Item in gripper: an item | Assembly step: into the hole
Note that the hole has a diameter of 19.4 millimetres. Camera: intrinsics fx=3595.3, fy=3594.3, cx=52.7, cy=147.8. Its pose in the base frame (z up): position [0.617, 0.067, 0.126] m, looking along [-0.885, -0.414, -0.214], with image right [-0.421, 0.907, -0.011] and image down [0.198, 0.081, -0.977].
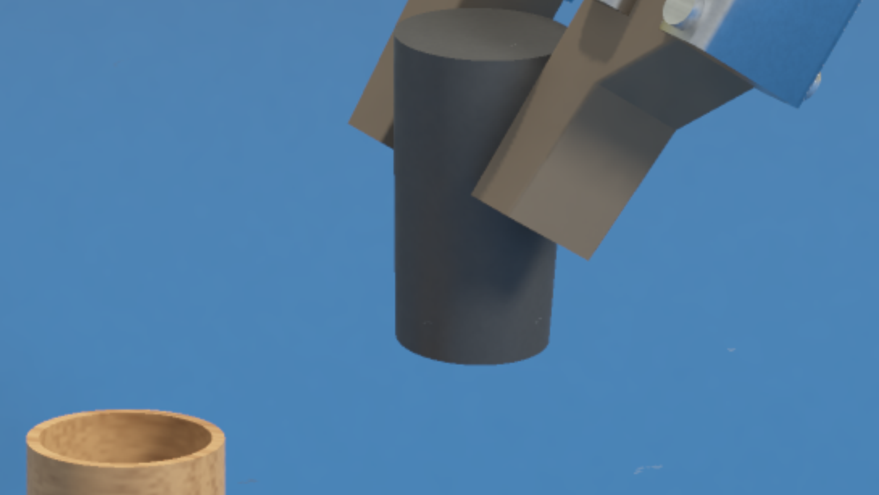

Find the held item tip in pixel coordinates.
[472, 336]
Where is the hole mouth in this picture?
[125, 437]
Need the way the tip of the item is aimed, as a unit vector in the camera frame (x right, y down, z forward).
[0.00, 0.95, 0.33]
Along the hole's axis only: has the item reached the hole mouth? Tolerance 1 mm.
No
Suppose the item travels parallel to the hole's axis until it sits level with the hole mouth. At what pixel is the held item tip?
[471, 387]
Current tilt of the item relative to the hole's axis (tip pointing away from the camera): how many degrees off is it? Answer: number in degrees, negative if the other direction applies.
6.6
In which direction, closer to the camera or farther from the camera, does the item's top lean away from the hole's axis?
Closer
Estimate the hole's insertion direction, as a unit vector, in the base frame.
[0.00, 0.00, -1.00]
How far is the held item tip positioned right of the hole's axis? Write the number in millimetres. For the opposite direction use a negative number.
39.2
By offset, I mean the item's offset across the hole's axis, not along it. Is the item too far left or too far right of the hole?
right
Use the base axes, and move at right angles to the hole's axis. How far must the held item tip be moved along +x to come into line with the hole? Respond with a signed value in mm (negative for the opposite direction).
33.9
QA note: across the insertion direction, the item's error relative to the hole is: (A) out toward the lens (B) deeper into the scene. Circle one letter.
B
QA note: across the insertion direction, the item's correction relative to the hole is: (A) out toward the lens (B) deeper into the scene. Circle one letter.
A
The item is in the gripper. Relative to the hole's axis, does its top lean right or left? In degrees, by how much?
0.9 degrees right
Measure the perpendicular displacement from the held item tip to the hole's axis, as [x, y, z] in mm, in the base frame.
[33.9, -29.0, 0.0]
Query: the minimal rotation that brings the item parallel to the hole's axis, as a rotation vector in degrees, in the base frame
[3, -6, 0]
